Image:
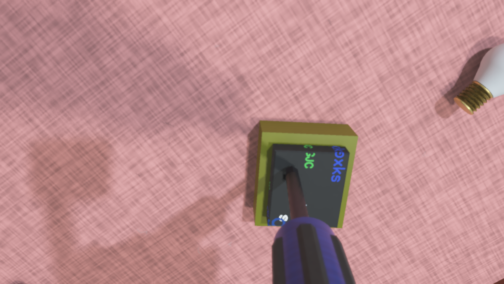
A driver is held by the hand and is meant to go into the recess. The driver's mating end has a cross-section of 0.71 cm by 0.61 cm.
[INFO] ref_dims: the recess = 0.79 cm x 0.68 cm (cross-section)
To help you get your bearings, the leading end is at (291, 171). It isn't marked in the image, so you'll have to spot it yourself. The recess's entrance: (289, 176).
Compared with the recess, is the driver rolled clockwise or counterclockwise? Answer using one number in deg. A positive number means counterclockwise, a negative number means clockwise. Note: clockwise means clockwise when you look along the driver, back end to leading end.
0
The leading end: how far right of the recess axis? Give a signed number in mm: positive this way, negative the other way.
1.8
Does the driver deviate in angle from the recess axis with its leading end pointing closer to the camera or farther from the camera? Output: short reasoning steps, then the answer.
If it were straight, the driver would be seen about 28° from end-on
It's seen about 20° from end-on
Its back end leans 28 - 20 = 8° closer to the camera, so its leading end points farther from the camera
=> Farther
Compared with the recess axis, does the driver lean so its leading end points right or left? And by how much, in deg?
Right, 3°
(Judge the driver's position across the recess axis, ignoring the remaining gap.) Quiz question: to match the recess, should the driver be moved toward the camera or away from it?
Away from it
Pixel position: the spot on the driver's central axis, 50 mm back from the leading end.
(299, 213)
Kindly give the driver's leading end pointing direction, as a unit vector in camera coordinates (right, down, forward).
[0.04, -0.26, 0.97]
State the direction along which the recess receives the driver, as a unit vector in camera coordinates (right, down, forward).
[-0.05, -0.37, 0.93]
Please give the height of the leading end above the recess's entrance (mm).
3.2 mm
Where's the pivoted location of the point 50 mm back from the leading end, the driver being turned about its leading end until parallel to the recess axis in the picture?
(309, 225)
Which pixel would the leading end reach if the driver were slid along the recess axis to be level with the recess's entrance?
(290, 169)
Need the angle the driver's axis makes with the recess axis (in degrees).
8°
